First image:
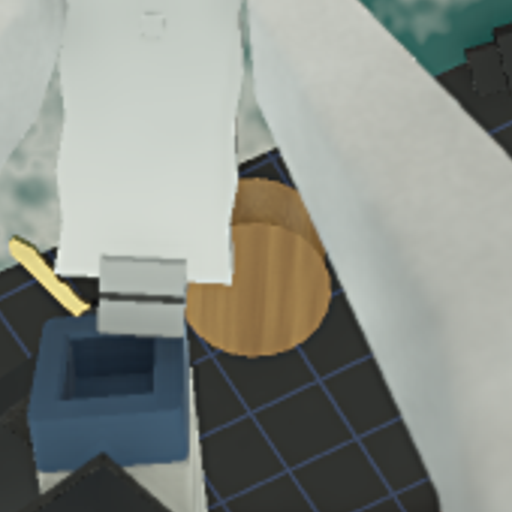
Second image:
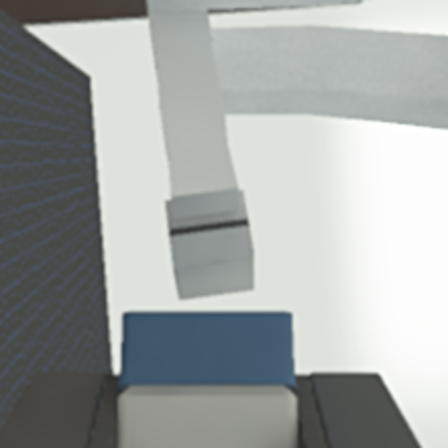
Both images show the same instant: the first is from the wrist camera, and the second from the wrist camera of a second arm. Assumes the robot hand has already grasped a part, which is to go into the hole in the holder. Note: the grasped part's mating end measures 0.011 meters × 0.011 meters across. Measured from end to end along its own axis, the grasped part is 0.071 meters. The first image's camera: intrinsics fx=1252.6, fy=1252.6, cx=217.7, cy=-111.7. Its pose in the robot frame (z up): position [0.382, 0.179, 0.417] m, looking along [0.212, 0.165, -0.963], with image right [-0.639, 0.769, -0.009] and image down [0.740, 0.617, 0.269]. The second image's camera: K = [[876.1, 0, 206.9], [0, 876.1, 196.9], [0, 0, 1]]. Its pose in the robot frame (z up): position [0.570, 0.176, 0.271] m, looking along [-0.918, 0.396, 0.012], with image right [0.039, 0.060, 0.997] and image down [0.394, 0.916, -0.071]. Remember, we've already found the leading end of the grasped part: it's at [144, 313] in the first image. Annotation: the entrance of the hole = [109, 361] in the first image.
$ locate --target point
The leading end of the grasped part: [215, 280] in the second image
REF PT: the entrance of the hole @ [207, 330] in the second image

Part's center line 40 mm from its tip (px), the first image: [154, 25]
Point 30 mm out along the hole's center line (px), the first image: [82, 170]
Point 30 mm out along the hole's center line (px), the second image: [207, 119]
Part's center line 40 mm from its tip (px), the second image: [181, 51]
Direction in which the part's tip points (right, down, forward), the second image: [0.13, 0.86, -0.49]
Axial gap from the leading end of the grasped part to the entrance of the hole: 8.3 mm
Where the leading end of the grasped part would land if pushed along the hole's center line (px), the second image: [215, 340]
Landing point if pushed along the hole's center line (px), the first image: [150, 364]
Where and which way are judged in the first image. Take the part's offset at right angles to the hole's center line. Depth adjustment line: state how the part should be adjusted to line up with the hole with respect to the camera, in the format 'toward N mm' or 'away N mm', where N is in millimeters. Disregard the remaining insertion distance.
away 1.9 mm
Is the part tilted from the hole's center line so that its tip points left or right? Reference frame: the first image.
Left
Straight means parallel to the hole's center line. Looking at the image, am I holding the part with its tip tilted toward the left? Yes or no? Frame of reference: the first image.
Yes
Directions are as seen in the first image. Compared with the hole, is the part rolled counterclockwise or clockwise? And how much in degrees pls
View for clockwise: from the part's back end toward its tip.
Clockwise, 2.0 degrees
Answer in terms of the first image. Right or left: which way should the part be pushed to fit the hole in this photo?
It should be pushed to the left.
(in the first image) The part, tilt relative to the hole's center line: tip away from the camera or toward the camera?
Toward
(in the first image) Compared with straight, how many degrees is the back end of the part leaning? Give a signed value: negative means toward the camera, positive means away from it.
+6.4°
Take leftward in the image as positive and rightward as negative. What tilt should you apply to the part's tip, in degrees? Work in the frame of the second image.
7.5°
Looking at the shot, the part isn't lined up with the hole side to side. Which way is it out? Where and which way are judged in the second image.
Right
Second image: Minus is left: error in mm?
1.1 mm
